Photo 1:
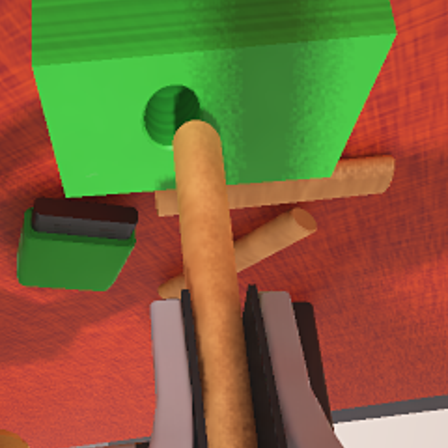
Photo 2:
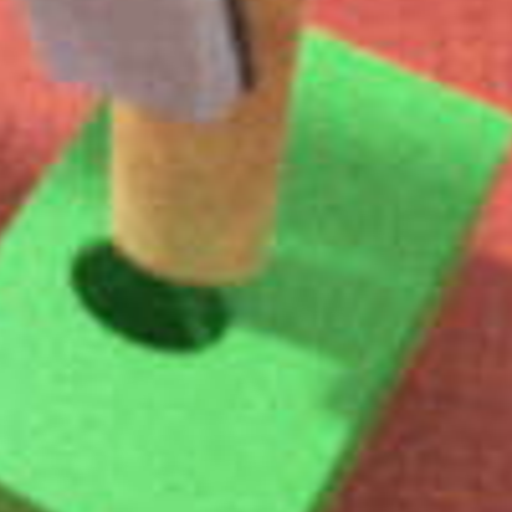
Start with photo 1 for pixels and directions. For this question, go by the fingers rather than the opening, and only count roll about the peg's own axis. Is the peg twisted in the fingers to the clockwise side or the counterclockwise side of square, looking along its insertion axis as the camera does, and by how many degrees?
the counterclockwise side, 12 degrees
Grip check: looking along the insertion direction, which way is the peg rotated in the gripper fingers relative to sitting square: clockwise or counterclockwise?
Counterclockwise
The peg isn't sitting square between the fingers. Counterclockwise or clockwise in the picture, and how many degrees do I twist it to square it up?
Clockwise, 12°
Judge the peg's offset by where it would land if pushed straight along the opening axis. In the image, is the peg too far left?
No
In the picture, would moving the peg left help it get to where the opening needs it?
Yes
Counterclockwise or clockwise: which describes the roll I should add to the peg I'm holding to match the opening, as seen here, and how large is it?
Clockwise, 12°.
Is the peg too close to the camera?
No.
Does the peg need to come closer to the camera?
Yes.
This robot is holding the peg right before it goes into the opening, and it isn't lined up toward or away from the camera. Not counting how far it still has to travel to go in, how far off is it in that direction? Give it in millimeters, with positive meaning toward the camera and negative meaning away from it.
-1.9 mm
